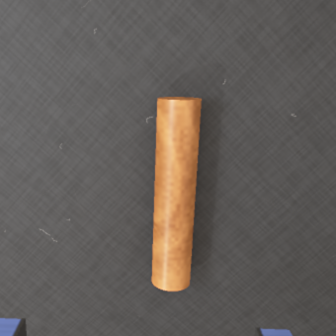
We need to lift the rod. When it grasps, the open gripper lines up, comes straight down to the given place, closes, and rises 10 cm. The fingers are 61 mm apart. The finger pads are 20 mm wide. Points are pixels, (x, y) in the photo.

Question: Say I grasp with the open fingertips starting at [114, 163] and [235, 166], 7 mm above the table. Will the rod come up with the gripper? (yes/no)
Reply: yes
